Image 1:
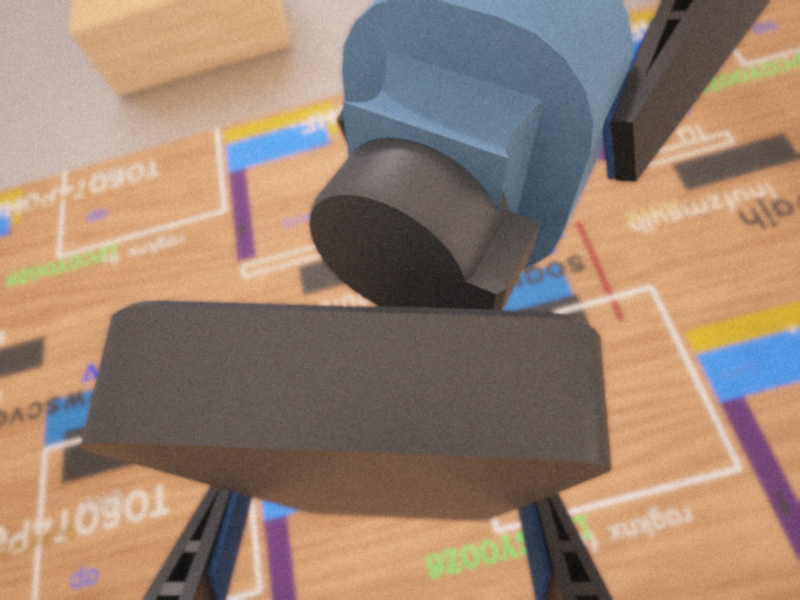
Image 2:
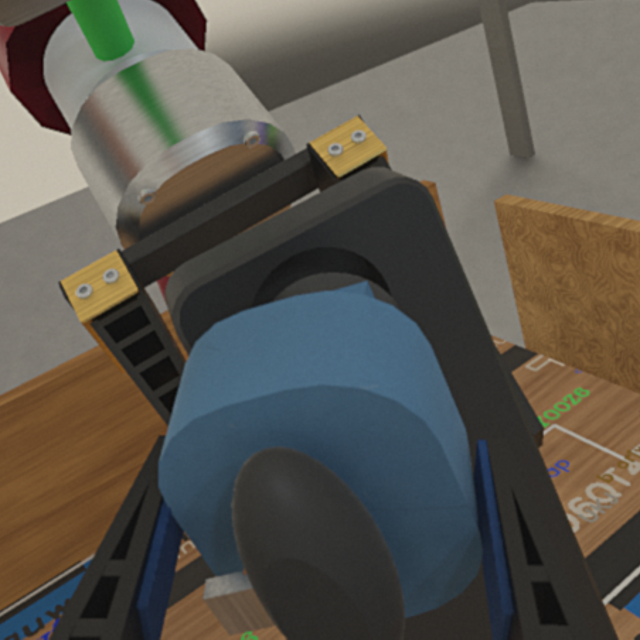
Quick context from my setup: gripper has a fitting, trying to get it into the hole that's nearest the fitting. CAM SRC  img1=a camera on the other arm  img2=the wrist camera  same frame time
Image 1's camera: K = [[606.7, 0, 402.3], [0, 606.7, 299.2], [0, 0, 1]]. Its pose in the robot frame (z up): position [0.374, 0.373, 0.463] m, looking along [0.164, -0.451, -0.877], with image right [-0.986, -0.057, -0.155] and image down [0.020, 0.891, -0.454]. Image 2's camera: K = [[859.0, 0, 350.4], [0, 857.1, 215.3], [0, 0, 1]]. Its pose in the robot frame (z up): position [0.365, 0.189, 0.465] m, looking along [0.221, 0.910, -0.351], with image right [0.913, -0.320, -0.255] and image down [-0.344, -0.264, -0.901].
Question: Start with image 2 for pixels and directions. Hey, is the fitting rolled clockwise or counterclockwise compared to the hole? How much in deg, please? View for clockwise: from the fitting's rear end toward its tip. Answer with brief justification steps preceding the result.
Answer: Across its tip, its midline runs from (263, 347) to (409, 306)
Matched to the hole, that would run from (263, 348) to (408, 305)
So it's rolled about 1° clockwise
=> clockwise, 1°
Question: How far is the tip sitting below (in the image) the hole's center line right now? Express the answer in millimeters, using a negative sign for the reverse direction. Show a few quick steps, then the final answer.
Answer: Tip at (334, 327), hole at (323, 319)
Gap along the axis ≈ 12.7 mm
Pushed straight in, it lands at (317, 308)
Its miss has a component of 12.2 px up in the image
Scale that way ≈ 4.76 px/mm
Offset = 12.2 / 4.76 = 2.6 mm
=> -2.6
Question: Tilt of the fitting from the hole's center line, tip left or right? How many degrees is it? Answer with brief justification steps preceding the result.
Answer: Tip at (334, 327)
50 mm back along its center line: (323, 558)
If it were straight, that would be at (440, 444)
The difference has a component of 104.4 px left
At about 7.12 px/mm, that's 104.4 / 7.12 = 14.7 mm
Its rear end leans asin(14.7 / 50) = 17° that way, so its tip points right
=> right, 17°
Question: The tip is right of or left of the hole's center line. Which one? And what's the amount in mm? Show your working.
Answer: Tip at (334, 327), hole at (323, 319)
Gap along the axis ≈ 12.7 mm
Pushed straight in, it lands at (317, 308)
Its miss has a component of 5.8 px left
Scale that way ≈ 4.83 px/mm
Offset = 5.8 / 4.83 = 1.2 mm
=> left, 1.2 mm
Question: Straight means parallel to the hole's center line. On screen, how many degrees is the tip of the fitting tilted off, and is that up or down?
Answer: 20°, up
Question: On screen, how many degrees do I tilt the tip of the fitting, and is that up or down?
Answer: 20°, down
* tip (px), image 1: (385, 263)
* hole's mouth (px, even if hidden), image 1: (381, 354)
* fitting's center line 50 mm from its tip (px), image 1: (513, 68)
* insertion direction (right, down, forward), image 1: [-0.04, 0.93, -0.38]
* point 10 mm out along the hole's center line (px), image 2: (337, 335)
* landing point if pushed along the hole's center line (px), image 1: (379, 348)
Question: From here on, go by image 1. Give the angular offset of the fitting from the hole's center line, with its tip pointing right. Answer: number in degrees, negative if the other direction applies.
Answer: -25
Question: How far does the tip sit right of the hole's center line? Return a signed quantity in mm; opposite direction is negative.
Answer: -0.2
